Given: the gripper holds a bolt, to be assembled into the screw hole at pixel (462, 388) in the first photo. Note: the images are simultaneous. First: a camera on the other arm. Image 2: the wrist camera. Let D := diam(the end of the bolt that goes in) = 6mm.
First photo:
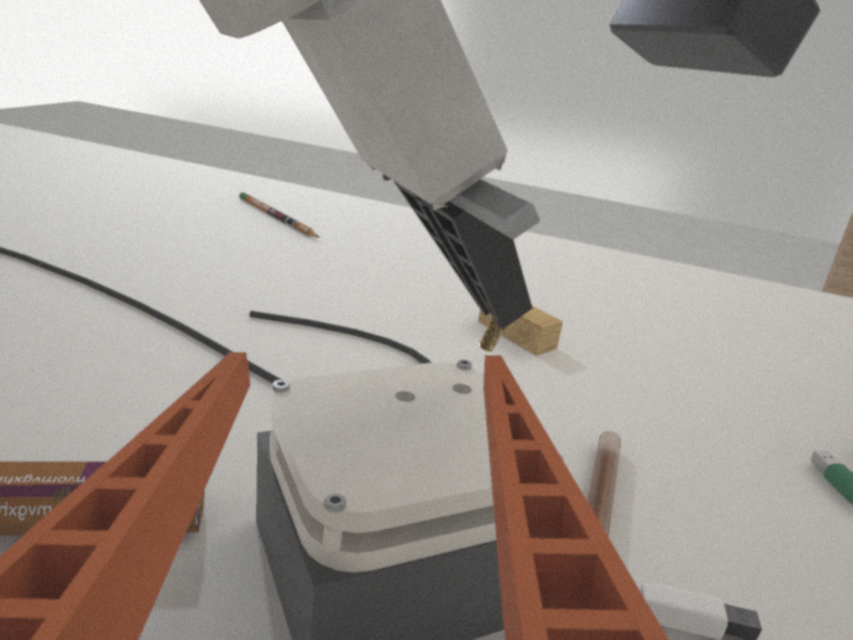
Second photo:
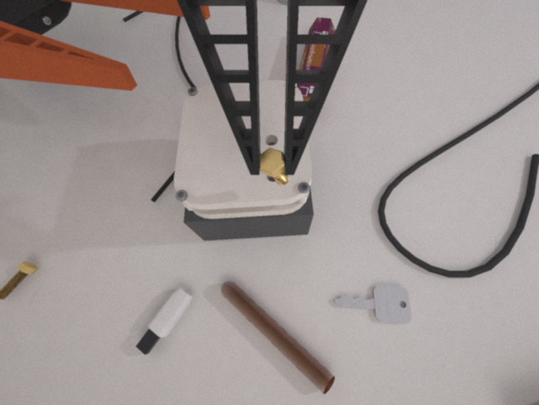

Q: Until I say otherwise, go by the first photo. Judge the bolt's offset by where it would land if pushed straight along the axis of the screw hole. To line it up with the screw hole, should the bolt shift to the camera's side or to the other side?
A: the camera's side
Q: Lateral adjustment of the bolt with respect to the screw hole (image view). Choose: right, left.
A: Left
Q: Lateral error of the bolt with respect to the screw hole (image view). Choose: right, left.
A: Right
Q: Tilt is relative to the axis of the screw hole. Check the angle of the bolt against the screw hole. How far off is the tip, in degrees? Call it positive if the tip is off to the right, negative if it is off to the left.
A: -15°
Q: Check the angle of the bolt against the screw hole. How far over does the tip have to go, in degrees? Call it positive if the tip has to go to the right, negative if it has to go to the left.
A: +15°
